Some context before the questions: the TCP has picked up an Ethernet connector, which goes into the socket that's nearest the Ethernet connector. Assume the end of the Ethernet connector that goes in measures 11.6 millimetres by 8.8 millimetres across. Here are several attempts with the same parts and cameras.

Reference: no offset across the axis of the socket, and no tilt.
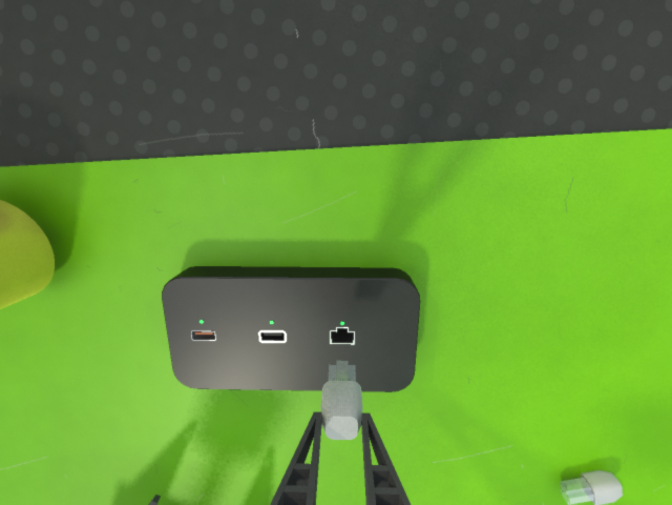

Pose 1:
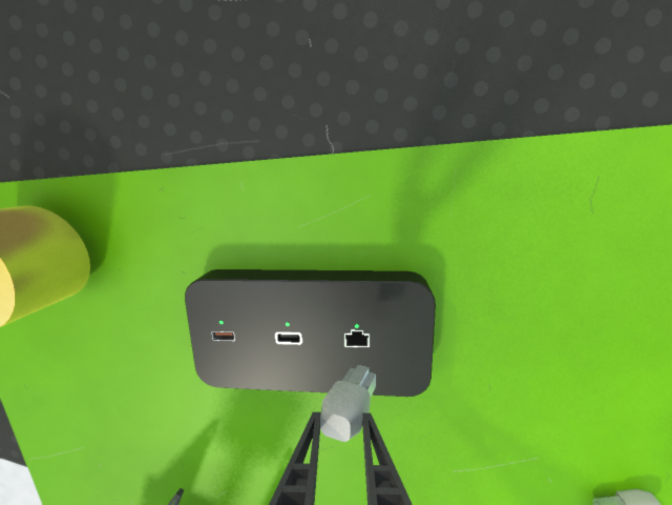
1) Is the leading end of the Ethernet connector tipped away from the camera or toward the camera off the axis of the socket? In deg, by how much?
2 deg away

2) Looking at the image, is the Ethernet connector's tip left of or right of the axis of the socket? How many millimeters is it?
4.0 mm right

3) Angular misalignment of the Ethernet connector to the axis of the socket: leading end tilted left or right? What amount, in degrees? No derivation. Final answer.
17 deg right
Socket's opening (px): [356, 340]
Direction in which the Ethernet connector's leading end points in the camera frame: [0.38, -0.20, 0.90]

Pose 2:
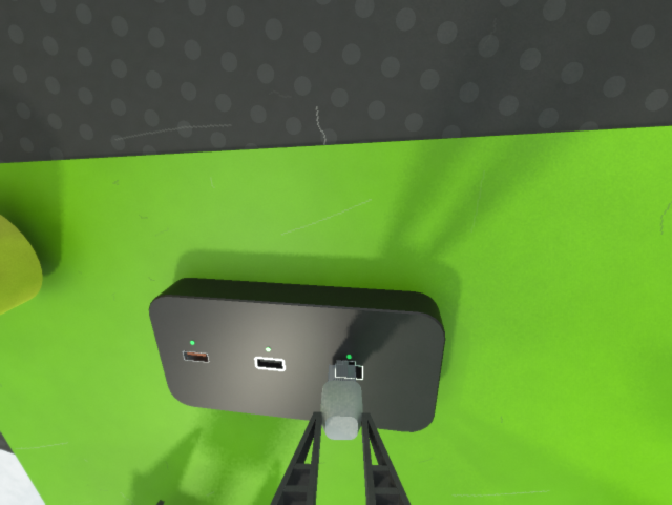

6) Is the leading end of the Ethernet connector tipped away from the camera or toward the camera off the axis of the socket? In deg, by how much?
8 deg away

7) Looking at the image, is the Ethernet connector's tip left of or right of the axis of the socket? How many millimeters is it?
3.1 mm left

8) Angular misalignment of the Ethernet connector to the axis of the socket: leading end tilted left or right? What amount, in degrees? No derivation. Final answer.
6 deg left
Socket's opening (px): [349, 371]
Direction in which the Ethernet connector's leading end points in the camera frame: [0.02, -0.27, 0.96]

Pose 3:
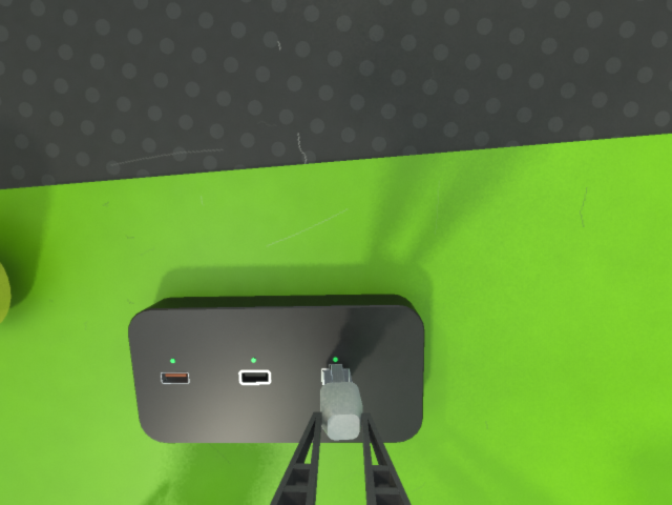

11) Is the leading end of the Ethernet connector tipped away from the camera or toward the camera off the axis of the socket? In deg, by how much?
1 deg toward

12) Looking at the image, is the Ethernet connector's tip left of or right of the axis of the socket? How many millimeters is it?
0.2 mm right

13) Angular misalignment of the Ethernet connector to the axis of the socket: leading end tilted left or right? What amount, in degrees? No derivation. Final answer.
6 deg left
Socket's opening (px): [335, 376]
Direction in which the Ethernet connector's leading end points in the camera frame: [-0.08, -0.18, 0.98]
